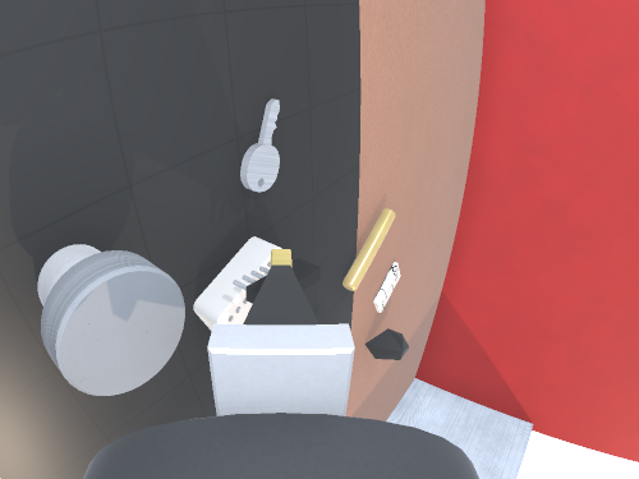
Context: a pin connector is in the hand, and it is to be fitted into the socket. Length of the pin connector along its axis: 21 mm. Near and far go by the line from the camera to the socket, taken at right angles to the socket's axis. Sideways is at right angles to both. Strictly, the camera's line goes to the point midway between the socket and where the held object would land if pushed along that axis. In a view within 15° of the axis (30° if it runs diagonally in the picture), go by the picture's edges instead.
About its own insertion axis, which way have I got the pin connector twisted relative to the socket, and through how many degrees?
Clockwise, through 30 degrees.
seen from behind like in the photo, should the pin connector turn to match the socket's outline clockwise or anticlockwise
anticlockwise
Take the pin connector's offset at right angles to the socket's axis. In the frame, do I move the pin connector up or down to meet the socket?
down
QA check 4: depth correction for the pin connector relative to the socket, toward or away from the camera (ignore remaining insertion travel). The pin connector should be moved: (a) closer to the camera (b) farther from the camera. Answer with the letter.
b
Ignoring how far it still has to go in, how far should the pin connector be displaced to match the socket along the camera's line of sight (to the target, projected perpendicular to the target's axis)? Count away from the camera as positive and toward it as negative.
+7.5 mm
